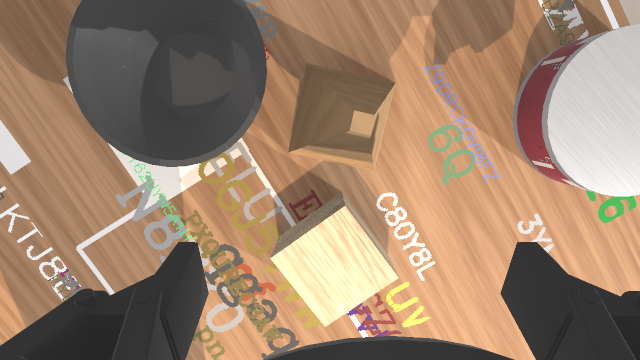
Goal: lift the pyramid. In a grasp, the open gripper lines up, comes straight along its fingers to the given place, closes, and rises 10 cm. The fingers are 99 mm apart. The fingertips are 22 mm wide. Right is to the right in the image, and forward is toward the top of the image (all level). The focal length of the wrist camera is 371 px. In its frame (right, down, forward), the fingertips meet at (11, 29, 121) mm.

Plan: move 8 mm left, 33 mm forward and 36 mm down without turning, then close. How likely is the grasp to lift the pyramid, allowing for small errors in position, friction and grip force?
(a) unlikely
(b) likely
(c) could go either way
b
